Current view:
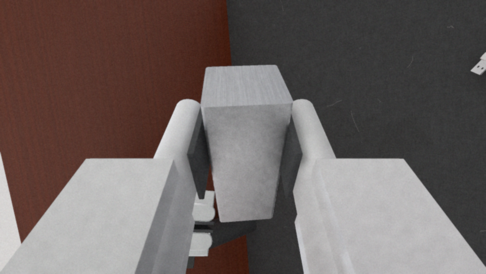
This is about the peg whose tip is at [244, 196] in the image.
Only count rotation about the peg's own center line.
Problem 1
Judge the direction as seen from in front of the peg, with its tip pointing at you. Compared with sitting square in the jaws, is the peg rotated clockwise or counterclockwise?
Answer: Clockwise

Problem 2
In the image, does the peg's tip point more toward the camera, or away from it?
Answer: Away

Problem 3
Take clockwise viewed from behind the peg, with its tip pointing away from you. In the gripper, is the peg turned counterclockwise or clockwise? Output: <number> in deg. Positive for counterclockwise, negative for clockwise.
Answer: +4

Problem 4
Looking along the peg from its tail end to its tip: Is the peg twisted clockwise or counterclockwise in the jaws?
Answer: Counterclockwise
